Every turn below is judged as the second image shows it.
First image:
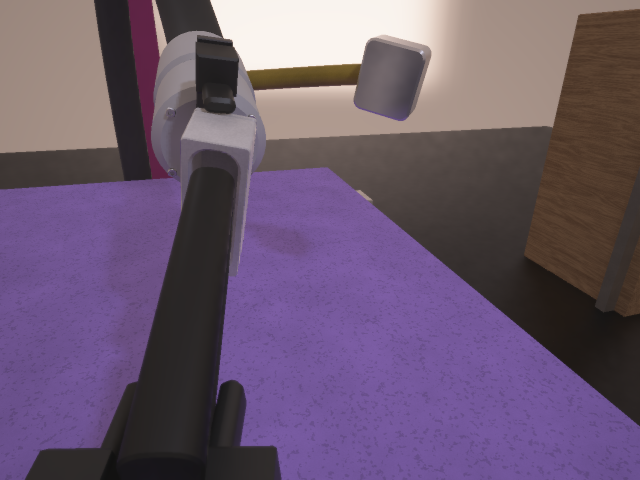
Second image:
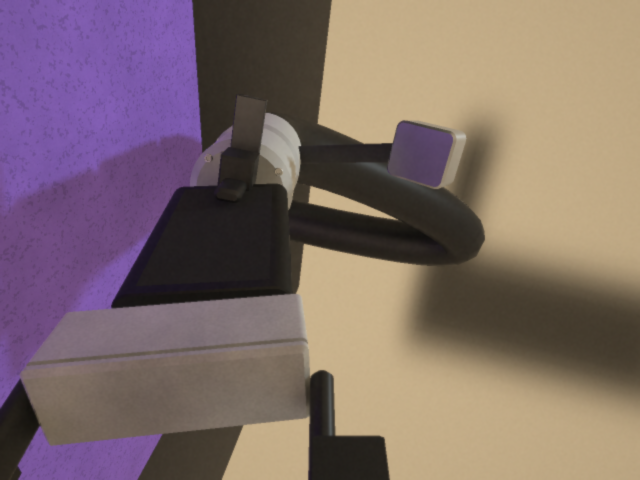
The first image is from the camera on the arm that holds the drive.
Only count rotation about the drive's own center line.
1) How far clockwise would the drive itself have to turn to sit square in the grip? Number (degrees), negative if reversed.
12
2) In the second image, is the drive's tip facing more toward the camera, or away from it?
Toward
